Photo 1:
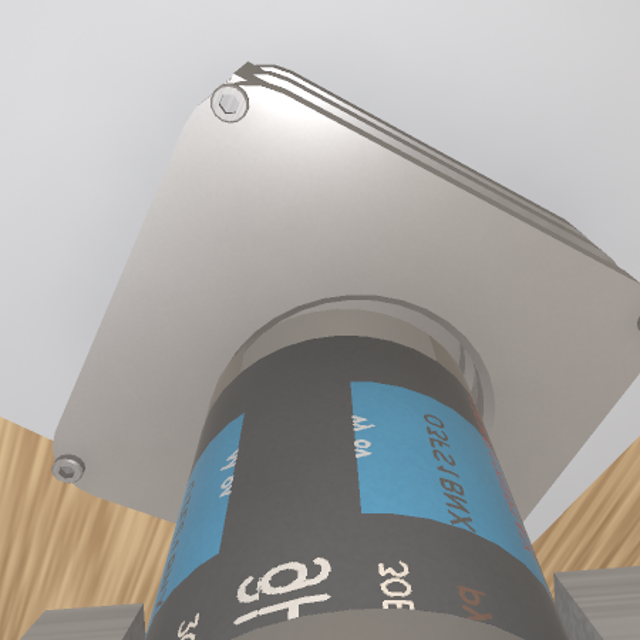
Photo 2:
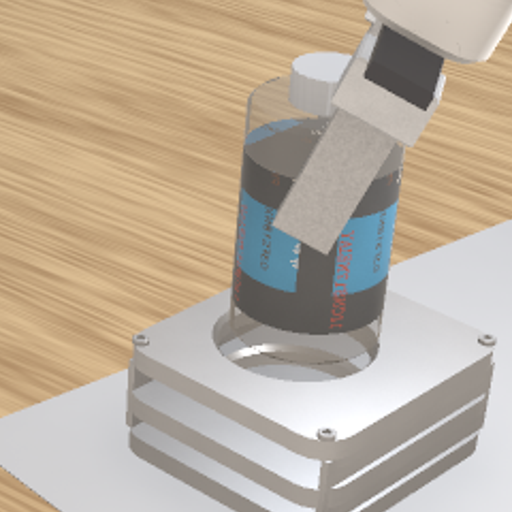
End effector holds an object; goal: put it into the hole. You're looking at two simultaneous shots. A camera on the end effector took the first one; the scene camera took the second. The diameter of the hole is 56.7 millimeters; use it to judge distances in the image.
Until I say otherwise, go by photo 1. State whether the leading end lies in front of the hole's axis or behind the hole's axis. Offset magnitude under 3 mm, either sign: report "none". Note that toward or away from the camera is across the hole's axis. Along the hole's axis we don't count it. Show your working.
Photo 1: leading end at [342, 423], hole at [355, 423]
Photo 2: leading end at [304, 329], hole at [295, 338]
Let g be the gap along the axis, d the offset away from photo 1's camera, and s the offset to the right in photo 1
s ≈ -2.9 mm
In photo 1 it looks -0.4 mm out along the axis: 0.57 g + 0.82 d + 0.01 s = -0.4
In photo 2 it looks 3.8 mm out along the axis: 0.87 g + 0.04 d - 0.49 s = 3.8
Solving: g = 2.8 mm, d = -2.4 mm
=> none
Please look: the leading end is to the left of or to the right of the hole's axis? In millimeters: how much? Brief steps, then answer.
Leading end at [342, 423], hole at [355, 423]
Gap along the axis ≈ 2.9 mm
Pushed straight in, it lands at [341, 415]
Its miss has a component of 13.5 px to the left
Scale that way ≈ 4.67 px/mm
Offset = 13.5 / 4.67 = 2.9 mm
=> Left, 2.9 mm
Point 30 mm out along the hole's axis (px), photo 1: [365, 524]
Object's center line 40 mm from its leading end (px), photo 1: [350, 574]
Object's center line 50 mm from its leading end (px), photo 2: [317, 203]
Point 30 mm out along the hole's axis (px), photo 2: [303, 264]
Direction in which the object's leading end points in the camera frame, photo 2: [-0.04, 0.83, 0.56]
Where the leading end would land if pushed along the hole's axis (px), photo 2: [303, 335]
